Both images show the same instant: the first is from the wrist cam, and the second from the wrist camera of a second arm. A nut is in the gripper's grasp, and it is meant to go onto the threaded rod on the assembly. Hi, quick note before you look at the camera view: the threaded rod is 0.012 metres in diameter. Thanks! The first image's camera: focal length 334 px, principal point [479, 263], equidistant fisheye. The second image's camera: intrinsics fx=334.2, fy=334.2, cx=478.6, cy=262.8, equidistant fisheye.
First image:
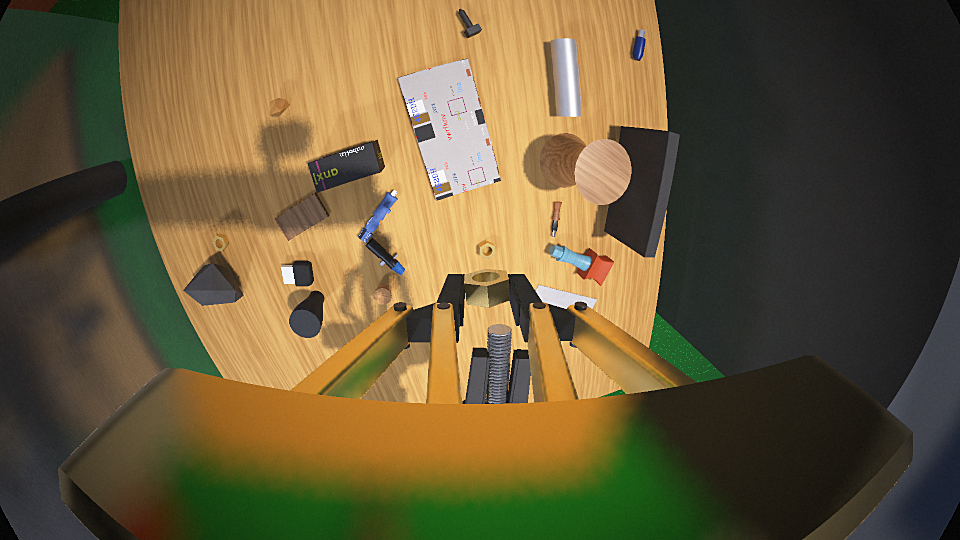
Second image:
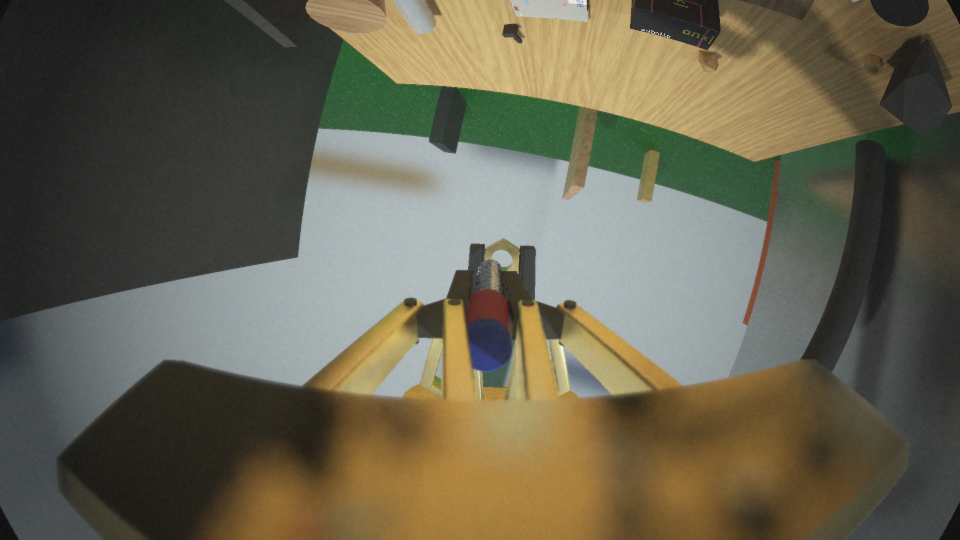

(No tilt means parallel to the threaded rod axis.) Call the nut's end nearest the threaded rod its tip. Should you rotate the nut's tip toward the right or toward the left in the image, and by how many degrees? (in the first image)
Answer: Toward the left, 6°

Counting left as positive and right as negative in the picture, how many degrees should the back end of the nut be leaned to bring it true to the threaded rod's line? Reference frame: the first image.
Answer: -6°

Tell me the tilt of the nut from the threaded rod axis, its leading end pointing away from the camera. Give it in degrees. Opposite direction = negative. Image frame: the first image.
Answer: +3

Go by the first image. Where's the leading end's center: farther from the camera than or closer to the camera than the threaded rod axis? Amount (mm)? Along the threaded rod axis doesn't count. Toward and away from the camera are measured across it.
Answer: 0 mm
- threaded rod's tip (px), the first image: [499, 329]
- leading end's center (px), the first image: [487, 297]
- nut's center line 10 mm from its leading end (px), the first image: [486, 277]
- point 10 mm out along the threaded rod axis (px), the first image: [500, 309]
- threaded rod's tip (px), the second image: [490, 269]
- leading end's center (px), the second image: [501, 261]
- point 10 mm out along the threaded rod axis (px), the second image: [490, 263]
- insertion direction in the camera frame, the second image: [-0.05, 0.29, -0.95]
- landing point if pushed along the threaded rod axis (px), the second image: [501, 270]
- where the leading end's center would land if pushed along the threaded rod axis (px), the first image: [487, 329]

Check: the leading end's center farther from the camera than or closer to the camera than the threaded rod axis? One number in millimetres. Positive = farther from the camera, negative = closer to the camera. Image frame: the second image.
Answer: 0

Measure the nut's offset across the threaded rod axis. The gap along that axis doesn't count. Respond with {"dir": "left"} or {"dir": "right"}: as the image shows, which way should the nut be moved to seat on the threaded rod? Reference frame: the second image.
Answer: {"dir": "left"}

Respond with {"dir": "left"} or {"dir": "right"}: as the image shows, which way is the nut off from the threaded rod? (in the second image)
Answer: {"dir": "right"}

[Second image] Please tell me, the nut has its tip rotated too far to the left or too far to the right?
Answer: Too far to the left.

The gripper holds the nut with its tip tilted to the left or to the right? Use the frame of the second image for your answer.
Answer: The tip is tilted to the left.
